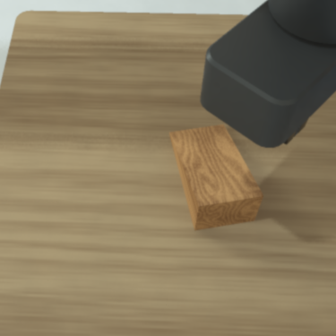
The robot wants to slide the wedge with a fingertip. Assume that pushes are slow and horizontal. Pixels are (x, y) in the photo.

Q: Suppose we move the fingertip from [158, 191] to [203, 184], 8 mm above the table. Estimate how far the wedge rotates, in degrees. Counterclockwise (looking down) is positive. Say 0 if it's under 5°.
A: 0
